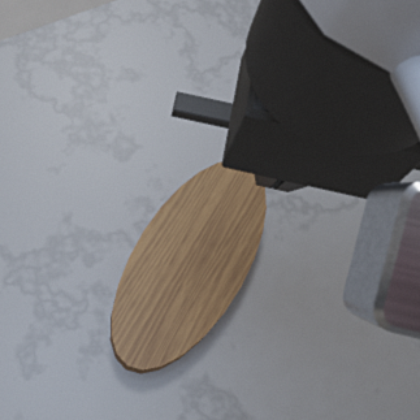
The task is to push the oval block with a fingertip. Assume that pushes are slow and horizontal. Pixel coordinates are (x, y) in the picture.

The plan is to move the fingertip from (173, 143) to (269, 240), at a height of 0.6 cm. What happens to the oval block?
It slides, and turns clockwise by about 40° (seen from above).
